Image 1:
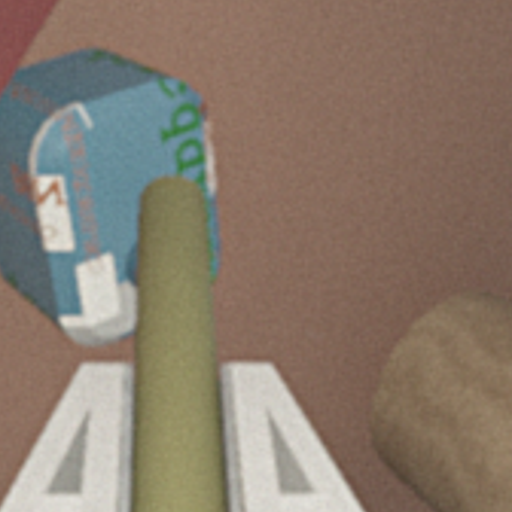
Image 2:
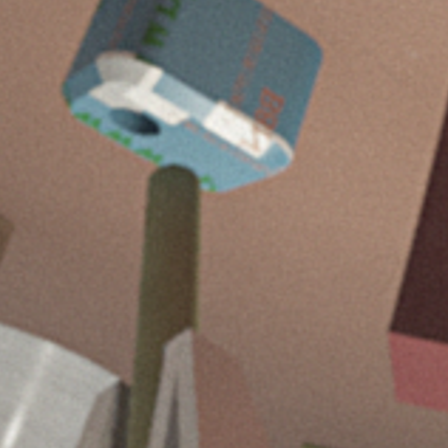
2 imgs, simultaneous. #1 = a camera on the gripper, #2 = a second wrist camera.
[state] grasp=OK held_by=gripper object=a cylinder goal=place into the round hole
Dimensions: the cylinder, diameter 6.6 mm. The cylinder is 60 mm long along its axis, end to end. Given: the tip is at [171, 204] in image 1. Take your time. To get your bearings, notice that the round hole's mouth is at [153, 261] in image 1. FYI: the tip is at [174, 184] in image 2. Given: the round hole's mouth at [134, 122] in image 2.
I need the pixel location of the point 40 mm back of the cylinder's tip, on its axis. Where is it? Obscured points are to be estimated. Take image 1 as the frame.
[177, 472]

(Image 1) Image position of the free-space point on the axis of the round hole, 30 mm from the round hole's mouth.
[337, 386]

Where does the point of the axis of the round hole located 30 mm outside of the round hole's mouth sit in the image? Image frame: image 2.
[44, 352]

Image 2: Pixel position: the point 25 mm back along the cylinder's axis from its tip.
[167, 333]

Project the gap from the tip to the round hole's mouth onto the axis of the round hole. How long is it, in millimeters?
4.4 mm

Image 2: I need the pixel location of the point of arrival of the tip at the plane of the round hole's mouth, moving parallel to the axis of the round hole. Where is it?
[185, 154]

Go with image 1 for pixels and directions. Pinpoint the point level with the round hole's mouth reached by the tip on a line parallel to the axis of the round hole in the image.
[148, 191]

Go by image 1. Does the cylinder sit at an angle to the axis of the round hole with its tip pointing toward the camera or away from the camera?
away

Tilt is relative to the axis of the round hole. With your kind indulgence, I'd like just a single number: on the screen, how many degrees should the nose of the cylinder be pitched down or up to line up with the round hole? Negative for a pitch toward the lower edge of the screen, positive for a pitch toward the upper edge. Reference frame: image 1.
-24°

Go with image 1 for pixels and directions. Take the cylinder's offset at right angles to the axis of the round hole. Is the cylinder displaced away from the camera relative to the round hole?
No

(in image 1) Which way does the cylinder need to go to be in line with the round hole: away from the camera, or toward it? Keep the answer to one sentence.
It needs to go away from the camera.

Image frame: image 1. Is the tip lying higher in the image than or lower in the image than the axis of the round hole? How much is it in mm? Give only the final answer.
higher, 5.9 mm

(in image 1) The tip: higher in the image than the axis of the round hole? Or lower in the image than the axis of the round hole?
higher
